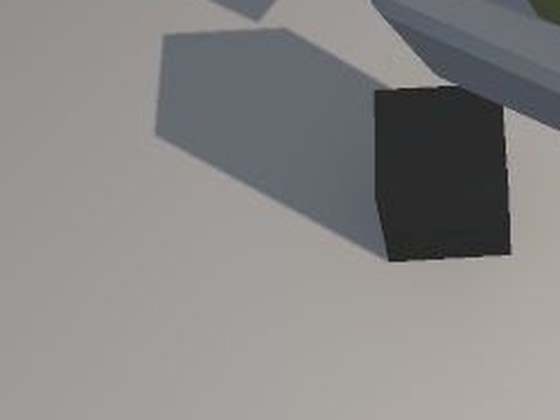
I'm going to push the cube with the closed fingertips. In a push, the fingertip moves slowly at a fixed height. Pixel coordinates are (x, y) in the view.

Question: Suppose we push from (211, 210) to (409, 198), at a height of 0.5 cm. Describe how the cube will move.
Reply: It slides along with almost no turn.
